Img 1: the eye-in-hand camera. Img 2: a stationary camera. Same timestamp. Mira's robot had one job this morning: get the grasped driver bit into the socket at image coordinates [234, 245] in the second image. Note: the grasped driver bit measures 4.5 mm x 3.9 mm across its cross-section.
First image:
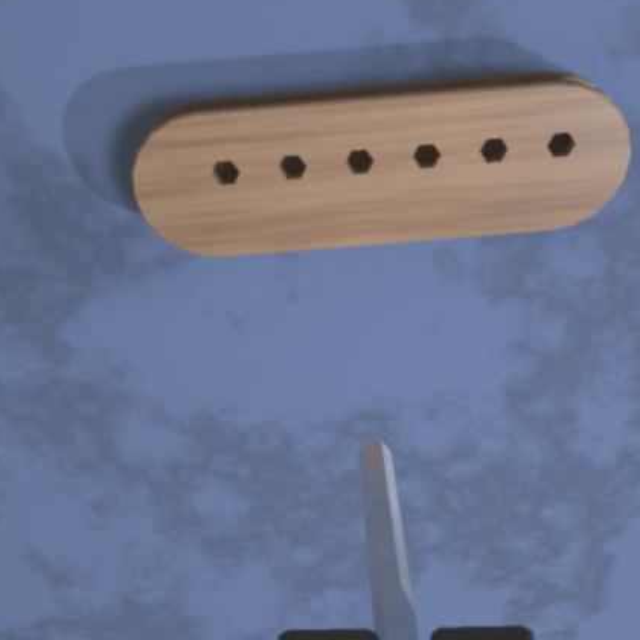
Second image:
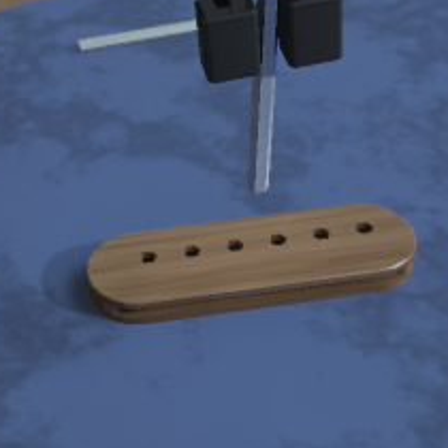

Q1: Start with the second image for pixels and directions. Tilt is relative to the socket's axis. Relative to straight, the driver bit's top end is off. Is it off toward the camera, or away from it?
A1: away
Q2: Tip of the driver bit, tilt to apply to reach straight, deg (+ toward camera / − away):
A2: -2°
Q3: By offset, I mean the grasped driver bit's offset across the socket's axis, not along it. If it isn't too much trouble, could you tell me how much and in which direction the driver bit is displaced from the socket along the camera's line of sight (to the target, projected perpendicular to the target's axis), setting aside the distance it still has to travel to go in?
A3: 27 mm toward the camera
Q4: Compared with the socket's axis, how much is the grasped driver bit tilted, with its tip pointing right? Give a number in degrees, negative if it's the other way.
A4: -2
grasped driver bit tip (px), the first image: (374, 451)
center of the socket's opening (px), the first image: (359, 161)
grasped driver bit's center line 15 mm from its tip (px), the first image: (384, 533)
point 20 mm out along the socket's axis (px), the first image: (362, 212)
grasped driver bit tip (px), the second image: (257, 188)
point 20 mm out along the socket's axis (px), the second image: (234, 183)
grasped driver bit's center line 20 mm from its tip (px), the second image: (262, 106)
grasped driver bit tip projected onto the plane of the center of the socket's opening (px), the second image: (255, 322)
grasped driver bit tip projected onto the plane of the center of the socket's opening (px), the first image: (366, 301)
